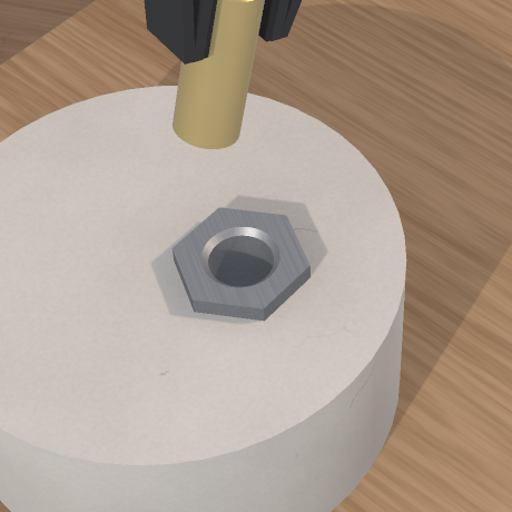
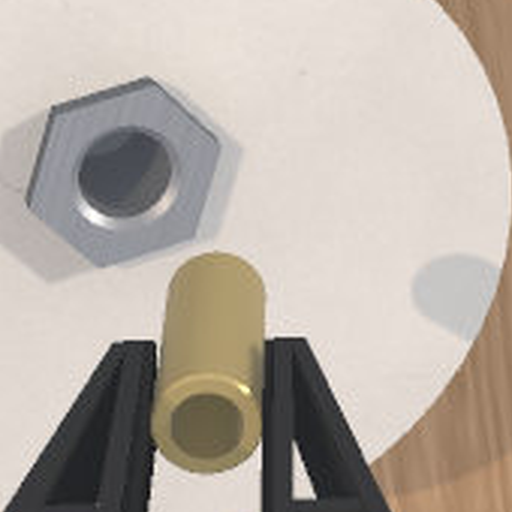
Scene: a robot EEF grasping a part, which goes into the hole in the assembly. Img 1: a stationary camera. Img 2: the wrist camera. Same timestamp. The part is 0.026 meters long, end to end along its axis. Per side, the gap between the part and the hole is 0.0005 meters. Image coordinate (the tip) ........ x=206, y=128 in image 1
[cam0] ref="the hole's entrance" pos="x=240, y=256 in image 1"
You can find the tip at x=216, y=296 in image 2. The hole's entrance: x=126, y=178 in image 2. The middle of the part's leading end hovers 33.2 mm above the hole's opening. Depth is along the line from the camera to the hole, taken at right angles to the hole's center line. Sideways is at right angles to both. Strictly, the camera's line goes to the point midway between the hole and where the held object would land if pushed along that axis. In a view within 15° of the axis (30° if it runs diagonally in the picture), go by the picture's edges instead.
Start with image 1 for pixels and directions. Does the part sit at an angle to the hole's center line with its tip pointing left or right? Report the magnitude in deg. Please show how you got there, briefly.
Tip at x=206, y=128
20 mm back along its center line: x=224, y=17
If it were straight, that would be at x=194, y=28
The difference has a component of 30.9 px right
At about 6.94 px/mm, that's 30.9 / 6.94 = 4.5 mm
Its tail end leans asin(4.5 / 20) = 13° that way, so its tip points left
Answer: 13 degrees left
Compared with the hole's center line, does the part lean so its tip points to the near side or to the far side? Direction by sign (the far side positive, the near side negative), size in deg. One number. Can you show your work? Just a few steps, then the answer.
If it were straight, the part would be seen about 45° from end-on
It's seen about 54° from end-on
Its tail end leans 54 - 45 = 9° to the far side, so its tip points to the near side
Answer: -9
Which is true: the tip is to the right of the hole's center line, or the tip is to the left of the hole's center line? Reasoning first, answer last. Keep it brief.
Tip at x=206, y=128, hole at x=240, y=256
Gap along the axis ≈ 33.2 mm
Pushed straight in, it lands at x=222, y=264
Its miss has a component of 19.3 px left
Scale that way ≈ 5.72 px/mm
Offset = 19.3 / 5.72 = 3.4 mm
Answer: left
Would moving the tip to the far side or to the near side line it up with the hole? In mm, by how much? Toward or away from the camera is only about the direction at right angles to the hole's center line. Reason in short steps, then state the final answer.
Image 1: tip at x=206, y=128, hole at x=240, y=256
Image 2: tip at x=216, y=296, hole at x=126, y=178
Let g be the gap along the axis, d the offset away from image 1's camera, and s the offset to the right in image 1
s ≈ -3.4 mm
In image 1 it looks 20.3 mm out along the axis: 0.64 g + 0.77 d + 0.01 s = 20.3
In image 2 it looks 3.0 mm across the axis (right is positive): -0.8 d - 0.61 s = 3.0
Solving: g = 33.2 mm, d = -1.2 mm
Answer: 1.2 mm to the far side
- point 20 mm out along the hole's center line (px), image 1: x=233, y=178
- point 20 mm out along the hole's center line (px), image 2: x=159, y=244
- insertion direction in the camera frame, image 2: [-0.31, -0.27, 0.91]
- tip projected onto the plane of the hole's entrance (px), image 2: x=155, y=179
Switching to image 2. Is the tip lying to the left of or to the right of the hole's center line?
right
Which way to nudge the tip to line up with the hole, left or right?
left
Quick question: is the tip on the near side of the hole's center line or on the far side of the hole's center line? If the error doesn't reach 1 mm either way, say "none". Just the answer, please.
far side
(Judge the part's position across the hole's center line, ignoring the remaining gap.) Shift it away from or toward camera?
Toward
